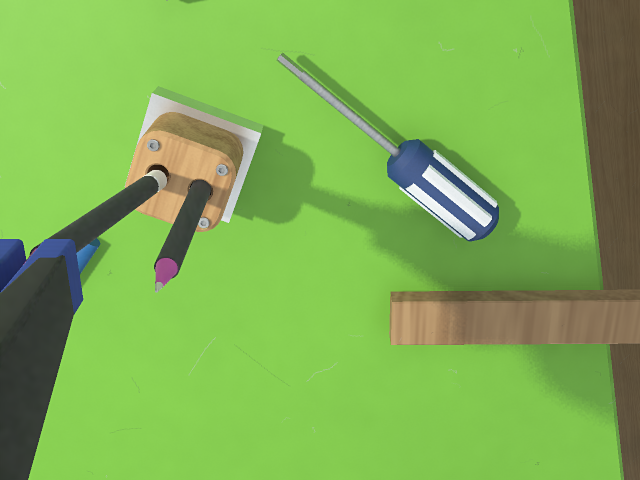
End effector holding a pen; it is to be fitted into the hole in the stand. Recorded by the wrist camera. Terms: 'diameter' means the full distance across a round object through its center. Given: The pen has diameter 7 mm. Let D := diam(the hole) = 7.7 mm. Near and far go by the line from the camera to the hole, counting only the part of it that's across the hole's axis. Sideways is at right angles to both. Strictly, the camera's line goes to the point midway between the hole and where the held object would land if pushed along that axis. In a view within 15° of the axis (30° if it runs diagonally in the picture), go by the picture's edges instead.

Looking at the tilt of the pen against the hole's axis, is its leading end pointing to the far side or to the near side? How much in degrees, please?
2° to the far side
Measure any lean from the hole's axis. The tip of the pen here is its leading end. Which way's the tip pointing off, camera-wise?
Away from the camera.
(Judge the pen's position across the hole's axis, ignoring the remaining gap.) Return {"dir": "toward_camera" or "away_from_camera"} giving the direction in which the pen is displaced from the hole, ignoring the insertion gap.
{"dir": "away_from_camera"}
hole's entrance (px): (157,175)
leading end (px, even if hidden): (158,179)
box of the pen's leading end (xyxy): [151, 172, 165, 186]
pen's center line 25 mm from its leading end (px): (132,197)
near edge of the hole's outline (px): (163,166)
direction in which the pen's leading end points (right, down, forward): [0.12, -0.30, 0.94]
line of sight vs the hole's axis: 23°
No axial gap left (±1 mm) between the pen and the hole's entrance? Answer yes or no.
yes
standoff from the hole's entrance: 1 mm
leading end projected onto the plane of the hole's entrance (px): (158,178)
